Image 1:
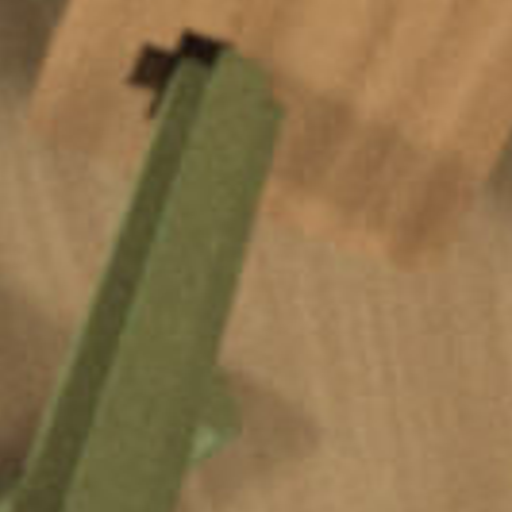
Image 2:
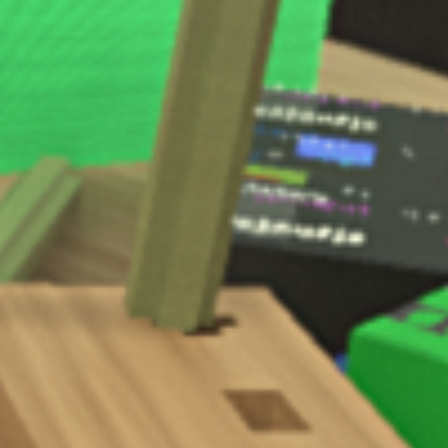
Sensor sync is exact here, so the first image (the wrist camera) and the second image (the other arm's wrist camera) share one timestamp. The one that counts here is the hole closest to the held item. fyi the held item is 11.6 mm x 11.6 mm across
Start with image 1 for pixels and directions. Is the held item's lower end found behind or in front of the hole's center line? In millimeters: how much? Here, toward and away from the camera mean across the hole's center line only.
Behind, 1 mm
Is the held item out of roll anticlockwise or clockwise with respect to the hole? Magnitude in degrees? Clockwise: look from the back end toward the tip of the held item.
Clockwise, 4°
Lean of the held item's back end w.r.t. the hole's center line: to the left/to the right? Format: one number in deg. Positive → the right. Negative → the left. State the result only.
-5
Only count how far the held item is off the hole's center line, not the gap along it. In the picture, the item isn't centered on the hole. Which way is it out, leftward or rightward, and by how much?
Rightward, 4 mm
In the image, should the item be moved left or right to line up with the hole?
Left
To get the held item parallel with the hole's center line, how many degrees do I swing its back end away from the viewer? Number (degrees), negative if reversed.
+1
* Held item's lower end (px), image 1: (225, 99)
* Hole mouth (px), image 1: (190, 84)
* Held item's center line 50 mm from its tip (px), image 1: (122, 419)
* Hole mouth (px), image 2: (193, 319)
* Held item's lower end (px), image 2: (167, 315)
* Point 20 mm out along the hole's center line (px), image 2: (211, 178)
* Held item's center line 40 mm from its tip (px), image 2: (226, 26)
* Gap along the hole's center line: 1 mm
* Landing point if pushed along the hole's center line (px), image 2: (166, 319)
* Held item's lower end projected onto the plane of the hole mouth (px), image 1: (226, 96)
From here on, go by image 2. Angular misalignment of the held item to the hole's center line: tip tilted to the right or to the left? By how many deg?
Left, 5°
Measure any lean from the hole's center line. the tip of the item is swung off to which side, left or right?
left
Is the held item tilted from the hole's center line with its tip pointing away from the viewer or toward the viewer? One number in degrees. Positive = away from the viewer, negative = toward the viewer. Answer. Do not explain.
-1
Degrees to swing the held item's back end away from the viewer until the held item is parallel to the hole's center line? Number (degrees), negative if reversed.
-1
